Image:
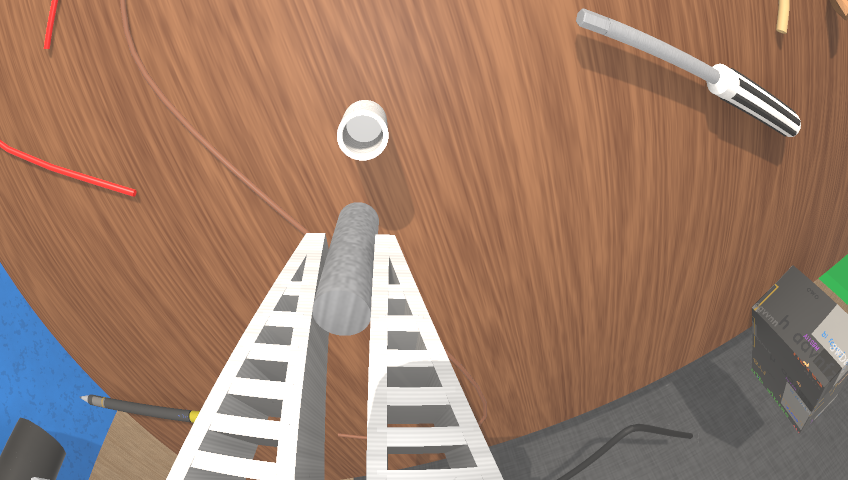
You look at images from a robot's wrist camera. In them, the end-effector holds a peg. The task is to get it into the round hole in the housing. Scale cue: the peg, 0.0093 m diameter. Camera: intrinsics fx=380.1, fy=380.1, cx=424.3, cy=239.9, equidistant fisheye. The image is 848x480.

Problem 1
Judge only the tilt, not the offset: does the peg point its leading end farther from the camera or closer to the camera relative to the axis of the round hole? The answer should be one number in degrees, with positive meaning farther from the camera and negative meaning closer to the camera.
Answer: 0
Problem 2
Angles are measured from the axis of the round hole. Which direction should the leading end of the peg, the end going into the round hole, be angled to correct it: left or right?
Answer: left
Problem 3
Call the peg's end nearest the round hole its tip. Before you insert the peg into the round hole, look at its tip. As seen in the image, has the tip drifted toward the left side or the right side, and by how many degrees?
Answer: The right side, 3 degrees
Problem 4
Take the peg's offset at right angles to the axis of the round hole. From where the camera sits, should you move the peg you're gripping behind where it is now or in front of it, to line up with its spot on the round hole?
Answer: In front
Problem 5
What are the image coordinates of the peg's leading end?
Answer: [358, 221]
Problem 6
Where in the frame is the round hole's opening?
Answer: [362, 136]
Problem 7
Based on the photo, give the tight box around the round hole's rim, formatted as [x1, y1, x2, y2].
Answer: [342, 116, 382, 155]
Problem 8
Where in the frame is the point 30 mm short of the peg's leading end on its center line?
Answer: [342, 305]
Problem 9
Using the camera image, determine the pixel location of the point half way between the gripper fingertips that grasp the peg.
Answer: [352, 253]
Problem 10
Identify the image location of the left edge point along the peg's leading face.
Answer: [338, 218]
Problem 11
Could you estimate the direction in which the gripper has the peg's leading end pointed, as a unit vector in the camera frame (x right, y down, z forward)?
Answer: [-0.06, -0.49, 0.87]
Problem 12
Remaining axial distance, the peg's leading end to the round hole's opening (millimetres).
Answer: Unclear when looking along the axis: probably 19 to 31 mm. A side view would settle it.
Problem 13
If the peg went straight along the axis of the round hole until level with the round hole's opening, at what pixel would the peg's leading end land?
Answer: [362, 177]
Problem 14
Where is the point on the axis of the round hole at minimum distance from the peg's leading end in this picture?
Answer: [357, 168]
